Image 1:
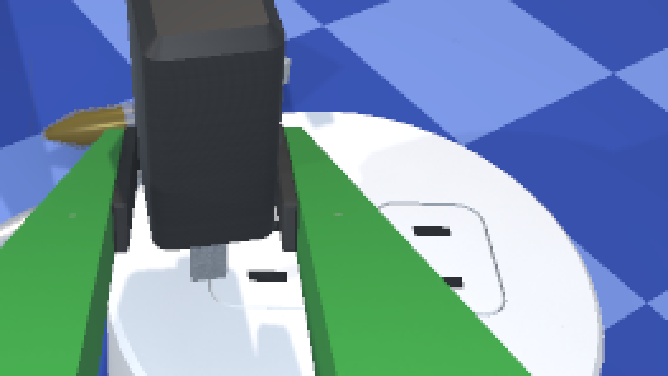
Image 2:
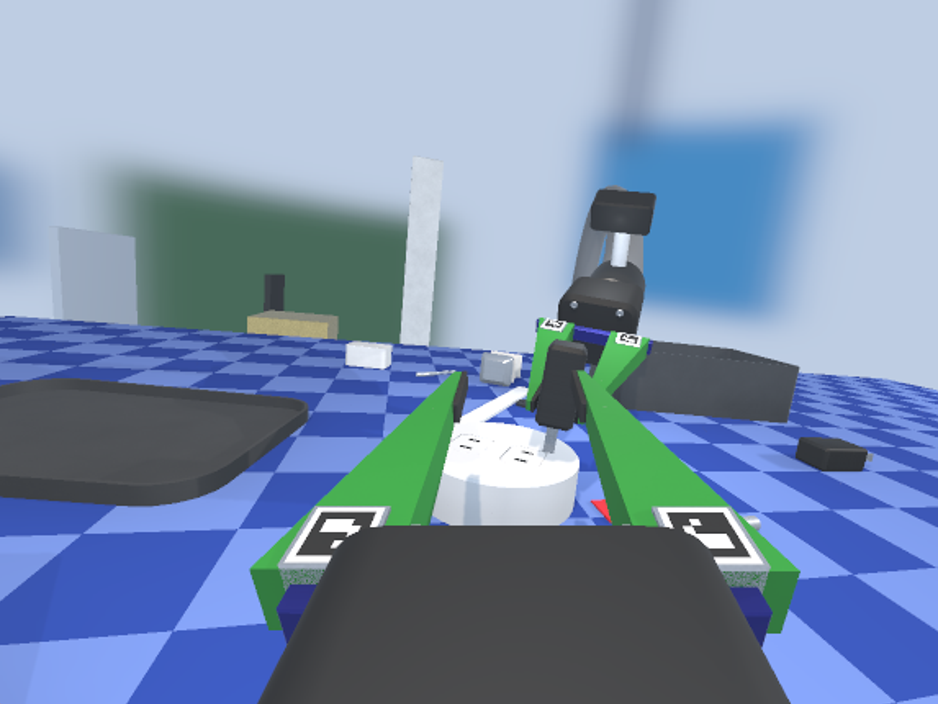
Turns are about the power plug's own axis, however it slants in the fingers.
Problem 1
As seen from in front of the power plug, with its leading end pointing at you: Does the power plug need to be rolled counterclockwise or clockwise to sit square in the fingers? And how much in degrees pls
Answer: 9° counterclockwise

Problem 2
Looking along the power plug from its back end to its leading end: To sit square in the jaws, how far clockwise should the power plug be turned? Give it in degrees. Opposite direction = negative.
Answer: 9

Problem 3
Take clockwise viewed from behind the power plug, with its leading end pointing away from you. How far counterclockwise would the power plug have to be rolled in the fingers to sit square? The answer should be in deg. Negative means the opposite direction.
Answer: -9
